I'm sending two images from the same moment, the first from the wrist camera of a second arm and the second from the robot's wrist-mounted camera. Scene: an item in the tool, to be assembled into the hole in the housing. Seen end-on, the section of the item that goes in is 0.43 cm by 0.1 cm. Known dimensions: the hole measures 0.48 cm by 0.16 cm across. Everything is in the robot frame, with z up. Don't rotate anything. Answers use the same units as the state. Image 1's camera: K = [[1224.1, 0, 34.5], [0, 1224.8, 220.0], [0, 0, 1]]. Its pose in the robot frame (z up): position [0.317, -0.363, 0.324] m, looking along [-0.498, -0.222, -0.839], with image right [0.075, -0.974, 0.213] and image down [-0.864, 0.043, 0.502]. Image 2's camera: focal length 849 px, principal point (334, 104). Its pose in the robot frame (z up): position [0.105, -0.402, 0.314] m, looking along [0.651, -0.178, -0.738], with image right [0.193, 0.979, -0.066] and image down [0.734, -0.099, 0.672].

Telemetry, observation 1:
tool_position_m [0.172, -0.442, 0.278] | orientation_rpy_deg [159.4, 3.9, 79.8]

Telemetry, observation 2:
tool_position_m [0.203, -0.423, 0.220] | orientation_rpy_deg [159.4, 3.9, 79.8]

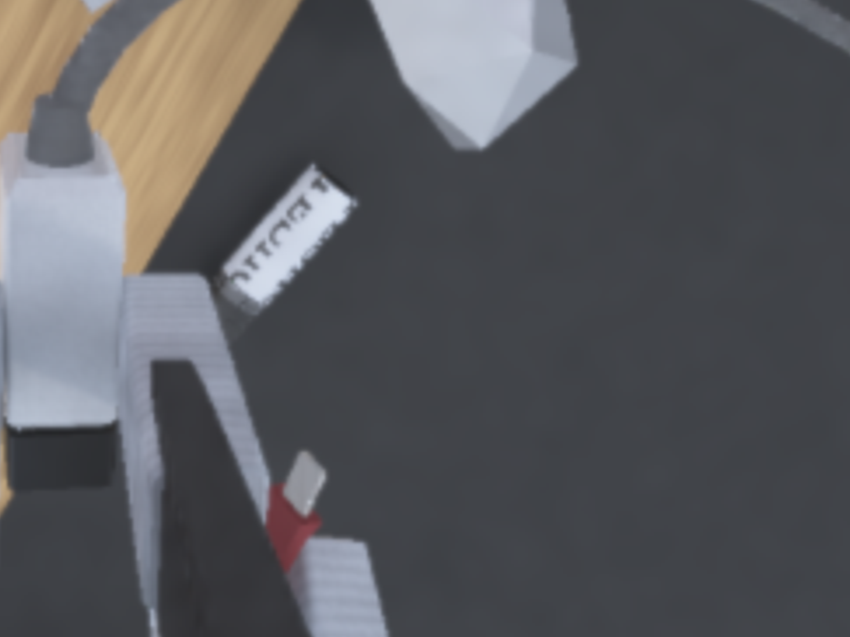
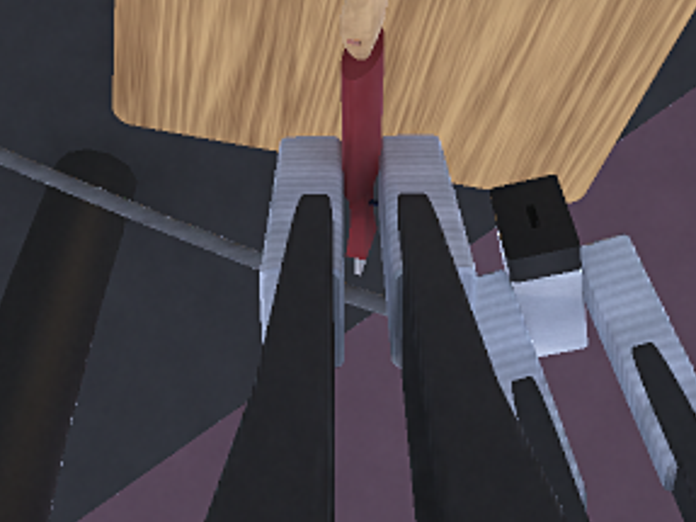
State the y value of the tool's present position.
-0.423

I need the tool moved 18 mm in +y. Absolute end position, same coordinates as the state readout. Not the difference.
[0.203, -0.405, 0.220]

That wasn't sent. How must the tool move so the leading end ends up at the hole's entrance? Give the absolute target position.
[0.202, -0.393, 0.213]

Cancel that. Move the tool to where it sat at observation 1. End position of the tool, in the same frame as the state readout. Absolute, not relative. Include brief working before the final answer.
Now at [0.203, -0.423, 0.220]
Move by [-0.031, -0.019, 0.058]
x: 0.203 - 0.031 = 0.172
y: -0.423 - 0.019 = -0.442
z: 0.220 + 0.058 = 0.278
=> [0.172, -0.442, 0.278]
